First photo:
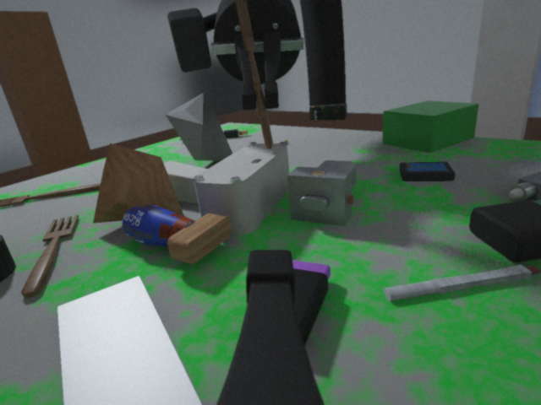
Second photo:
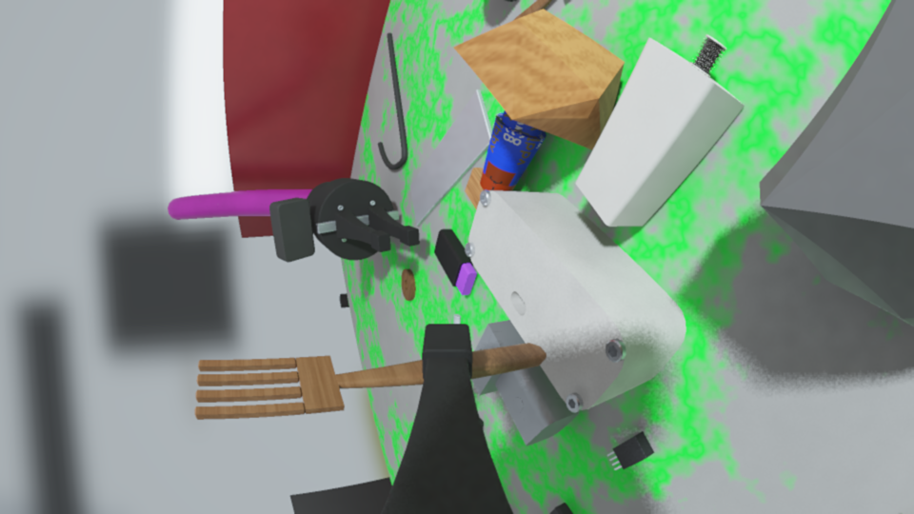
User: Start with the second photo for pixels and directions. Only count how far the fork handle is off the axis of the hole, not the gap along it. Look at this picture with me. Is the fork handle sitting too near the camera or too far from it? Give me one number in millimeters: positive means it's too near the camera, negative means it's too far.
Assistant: +13.0 mm
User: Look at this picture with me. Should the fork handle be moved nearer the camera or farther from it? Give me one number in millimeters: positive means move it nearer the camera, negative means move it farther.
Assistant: -13.0 mm
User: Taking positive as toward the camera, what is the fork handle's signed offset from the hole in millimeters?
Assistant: +13.0 mm
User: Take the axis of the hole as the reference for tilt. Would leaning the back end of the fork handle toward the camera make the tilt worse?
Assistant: Yes
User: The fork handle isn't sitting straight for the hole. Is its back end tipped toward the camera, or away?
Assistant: Toward
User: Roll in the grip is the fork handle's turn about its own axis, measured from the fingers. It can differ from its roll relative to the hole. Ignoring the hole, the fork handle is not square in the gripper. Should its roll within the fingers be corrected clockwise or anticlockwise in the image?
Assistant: Anticlockwise
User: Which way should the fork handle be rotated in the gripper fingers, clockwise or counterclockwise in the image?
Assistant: Counterclockwise
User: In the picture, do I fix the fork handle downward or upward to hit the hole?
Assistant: Fix it upward in the picture.
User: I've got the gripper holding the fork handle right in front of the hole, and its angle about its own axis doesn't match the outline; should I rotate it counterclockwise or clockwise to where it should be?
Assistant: Rotate it 7° clockwise.
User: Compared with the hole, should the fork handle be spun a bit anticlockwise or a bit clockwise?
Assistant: clockwise
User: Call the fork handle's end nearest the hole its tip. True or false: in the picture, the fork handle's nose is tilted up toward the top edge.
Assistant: False
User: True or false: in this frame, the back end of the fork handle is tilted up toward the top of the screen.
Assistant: True
